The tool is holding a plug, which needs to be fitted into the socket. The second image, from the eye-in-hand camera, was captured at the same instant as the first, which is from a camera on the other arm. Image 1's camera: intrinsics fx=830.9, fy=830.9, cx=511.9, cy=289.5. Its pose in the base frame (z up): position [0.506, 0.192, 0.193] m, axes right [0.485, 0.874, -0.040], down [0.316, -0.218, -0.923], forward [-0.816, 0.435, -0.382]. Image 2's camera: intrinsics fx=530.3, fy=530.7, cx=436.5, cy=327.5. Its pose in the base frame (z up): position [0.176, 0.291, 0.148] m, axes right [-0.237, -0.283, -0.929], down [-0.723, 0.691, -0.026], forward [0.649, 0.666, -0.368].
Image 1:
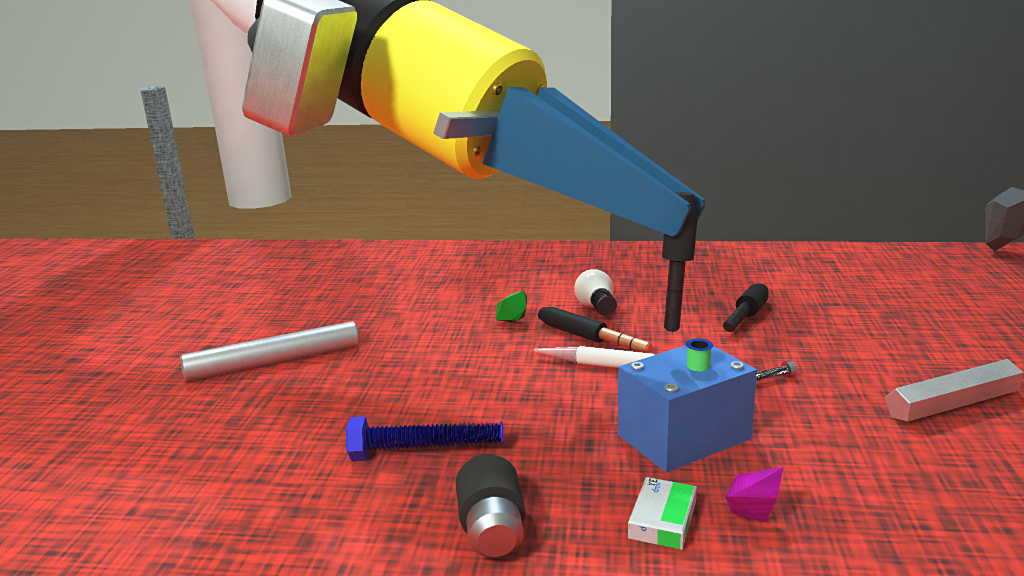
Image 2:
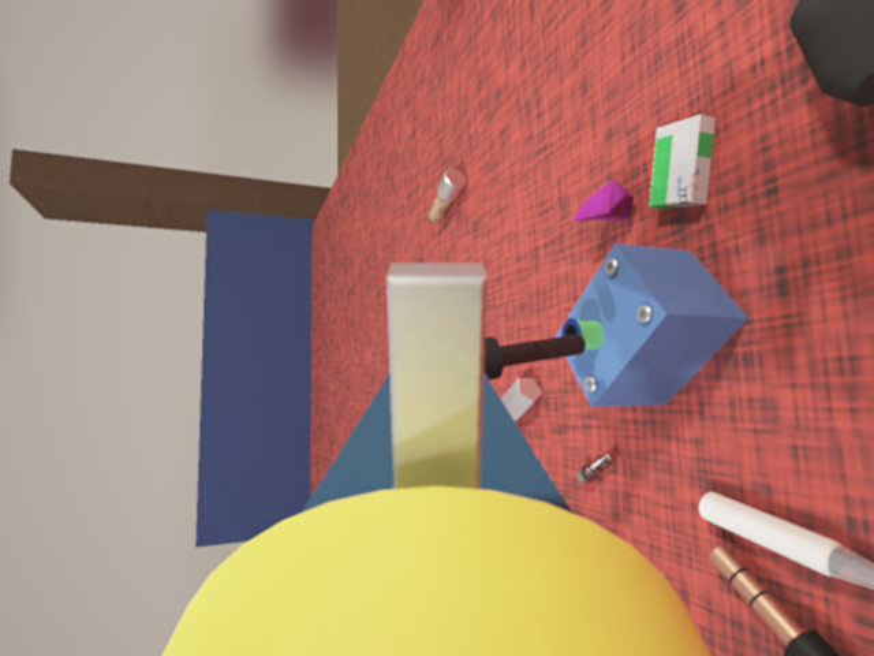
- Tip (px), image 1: (671, 330)
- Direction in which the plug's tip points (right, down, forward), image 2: [0.94, -0.12, 0.33]
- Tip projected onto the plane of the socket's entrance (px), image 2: (592, 344)
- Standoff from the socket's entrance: 4 mm
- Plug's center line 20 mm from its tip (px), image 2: (524, 352)
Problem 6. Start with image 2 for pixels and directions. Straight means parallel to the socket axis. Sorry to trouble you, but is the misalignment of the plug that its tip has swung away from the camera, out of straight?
No
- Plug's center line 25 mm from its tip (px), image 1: (676, 270)
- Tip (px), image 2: (581, 343)
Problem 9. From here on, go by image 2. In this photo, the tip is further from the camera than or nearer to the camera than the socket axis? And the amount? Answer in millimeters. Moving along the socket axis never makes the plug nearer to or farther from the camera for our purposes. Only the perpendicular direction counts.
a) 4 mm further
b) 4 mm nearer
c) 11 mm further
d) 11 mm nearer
d
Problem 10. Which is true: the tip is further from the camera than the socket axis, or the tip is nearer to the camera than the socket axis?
Nearer
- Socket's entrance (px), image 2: (570, 334)
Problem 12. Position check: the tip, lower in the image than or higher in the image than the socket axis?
Lower
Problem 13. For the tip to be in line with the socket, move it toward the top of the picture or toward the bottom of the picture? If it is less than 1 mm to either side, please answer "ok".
Up
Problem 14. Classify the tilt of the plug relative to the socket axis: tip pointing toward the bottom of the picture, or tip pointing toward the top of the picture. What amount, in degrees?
Up, 8.6 degrees
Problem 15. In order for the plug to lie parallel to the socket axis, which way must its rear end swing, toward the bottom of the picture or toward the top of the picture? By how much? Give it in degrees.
Up, 8.6 degrees
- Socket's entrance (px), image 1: (699, 344)
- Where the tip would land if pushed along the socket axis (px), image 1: (671, 339)
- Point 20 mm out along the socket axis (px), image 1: (701, 298)
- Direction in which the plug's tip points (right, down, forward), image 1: [-0.04, 0.97, 0.25]
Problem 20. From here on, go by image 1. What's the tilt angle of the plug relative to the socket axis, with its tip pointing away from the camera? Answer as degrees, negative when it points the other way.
-8.5
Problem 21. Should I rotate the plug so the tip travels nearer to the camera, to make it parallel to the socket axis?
No
